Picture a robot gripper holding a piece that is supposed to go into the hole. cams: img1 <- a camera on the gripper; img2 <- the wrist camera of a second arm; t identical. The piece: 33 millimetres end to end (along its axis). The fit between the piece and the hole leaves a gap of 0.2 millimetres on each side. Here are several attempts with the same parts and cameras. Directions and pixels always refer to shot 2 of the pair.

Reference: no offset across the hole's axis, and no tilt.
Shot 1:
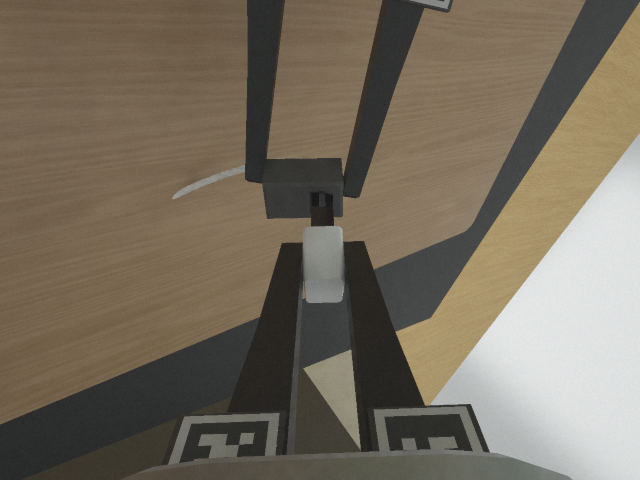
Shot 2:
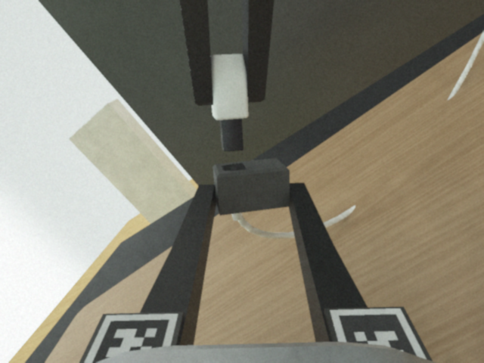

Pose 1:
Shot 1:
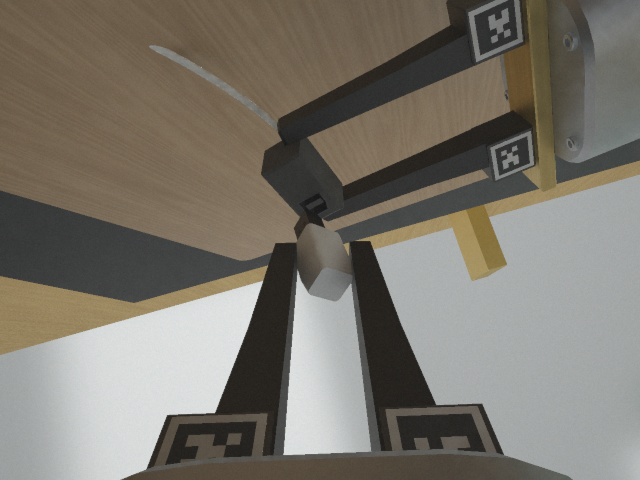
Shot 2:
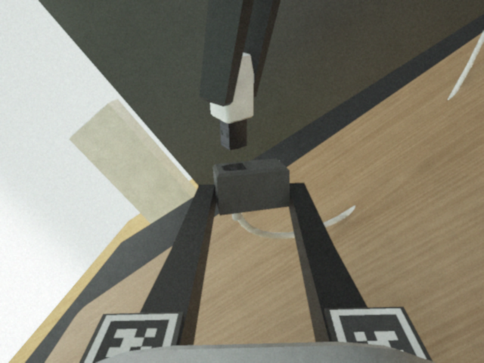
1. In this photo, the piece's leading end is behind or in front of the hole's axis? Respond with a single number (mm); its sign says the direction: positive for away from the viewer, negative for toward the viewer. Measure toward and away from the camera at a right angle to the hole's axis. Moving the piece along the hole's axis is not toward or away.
2.2

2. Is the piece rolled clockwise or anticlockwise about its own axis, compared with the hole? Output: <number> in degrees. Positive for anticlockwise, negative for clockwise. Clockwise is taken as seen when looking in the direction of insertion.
26.2

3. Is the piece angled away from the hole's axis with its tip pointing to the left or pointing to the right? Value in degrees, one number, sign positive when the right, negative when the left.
-1.7
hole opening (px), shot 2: (233,167)
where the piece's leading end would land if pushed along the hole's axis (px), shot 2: (234,165)

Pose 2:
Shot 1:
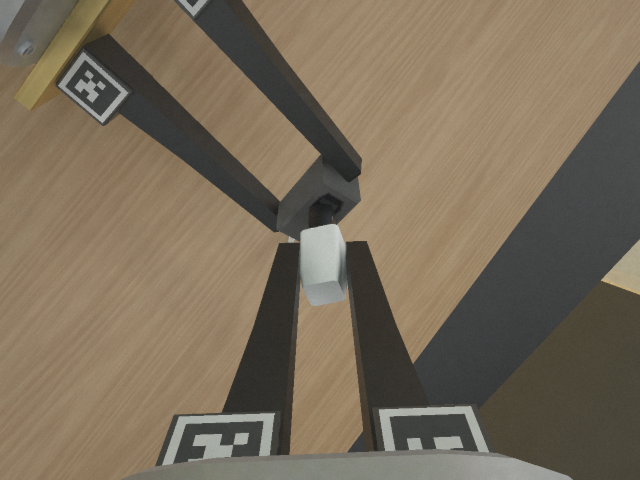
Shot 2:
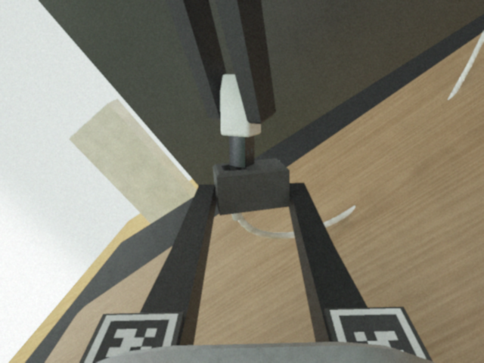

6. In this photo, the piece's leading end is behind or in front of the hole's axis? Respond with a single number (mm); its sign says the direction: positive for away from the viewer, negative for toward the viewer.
0.4

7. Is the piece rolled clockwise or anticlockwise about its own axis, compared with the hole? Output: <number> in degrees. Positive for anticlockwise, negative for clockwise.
-37.0

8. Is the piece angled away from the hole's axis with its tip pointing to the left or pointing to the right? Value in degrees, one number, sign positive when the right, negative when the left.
-3.2
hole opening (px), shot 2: (233,167)
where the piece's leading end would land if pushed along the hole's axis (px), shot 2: (241,166)

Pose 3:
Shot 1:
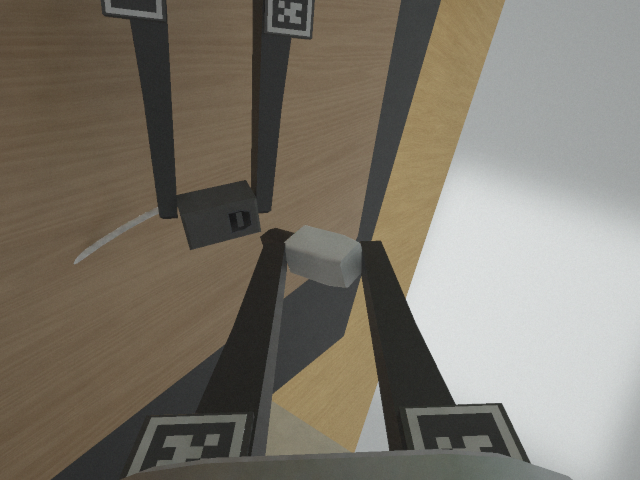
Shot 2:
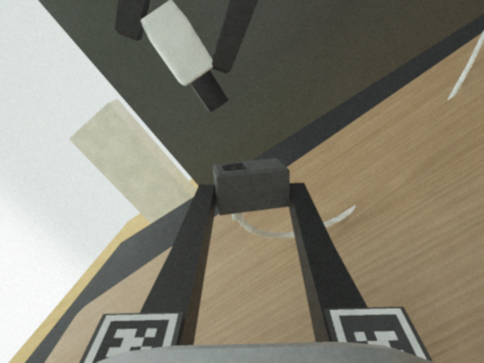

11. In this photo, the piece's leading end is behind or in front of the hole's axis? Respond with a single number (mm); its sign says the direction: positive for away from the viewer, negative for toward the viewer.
-6.0

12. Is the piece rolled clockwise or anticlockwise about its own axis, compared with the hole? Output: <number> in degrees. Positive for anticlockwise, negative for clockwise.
6.8

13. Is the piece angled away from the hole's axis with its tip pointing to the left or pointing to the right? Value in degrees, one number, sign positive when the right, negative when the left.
28.4
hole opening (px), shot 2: (233,167)
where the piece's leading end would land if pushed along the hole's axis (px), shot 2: (222,172)

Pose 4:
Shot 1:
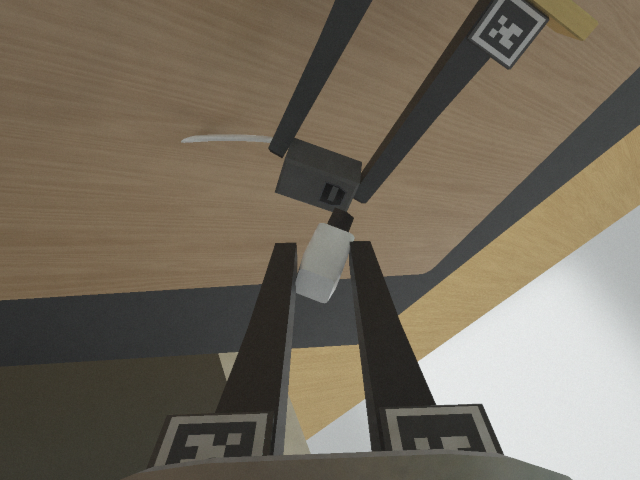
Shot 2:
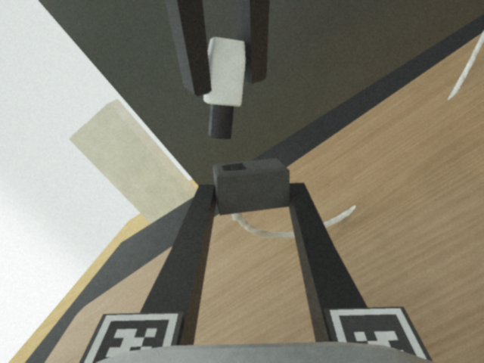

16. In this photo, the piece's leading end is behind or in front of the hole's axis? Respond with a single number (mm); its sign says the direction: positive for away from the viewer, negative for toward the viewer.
-0.8

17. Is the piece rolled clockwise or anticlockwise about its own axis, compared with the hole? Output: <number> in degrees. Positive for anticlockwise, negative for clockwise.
4.1

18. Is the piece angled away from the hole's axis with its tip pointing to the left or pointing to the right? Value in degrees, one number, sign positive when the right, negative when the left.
-9.0
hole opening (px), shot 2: (233,167)
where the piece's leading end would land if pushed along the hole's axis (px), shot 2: (221,168)
